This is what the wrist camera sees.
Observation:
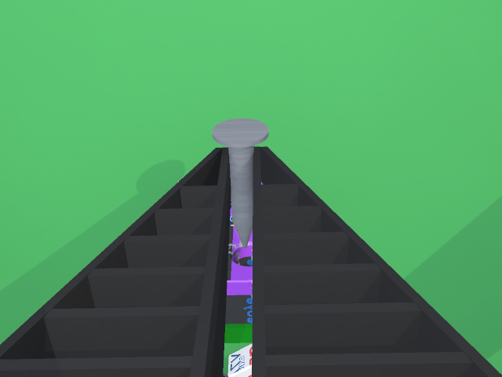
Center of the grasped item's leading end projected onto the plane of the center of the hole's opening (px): (245, 251)
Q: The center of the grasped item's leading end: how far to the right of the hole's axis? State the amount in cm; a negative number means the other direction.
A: -0.10
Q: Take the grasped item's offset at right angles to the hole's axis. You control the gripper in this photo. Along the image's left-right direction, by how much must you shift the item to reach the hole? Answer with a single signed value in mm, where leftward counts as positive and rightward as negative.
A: -1.0 mm
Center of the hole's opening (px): (249, 253)
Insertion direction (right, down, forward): [0.02, 0.85, 0.52]
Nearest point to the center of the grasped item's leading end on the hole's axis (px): (249, 249)
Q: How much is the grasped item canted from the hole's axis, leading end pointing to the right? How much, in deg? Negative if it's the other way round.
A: 0
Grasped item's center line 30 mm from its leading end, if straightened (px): (240, 140)
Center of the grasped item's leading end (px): (245, 247)
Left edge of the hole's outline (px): (232, 254)
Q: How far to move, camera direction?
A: 1.0 mm toward the camera.
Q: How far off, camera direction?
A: 1.0 mm too far from the camera.
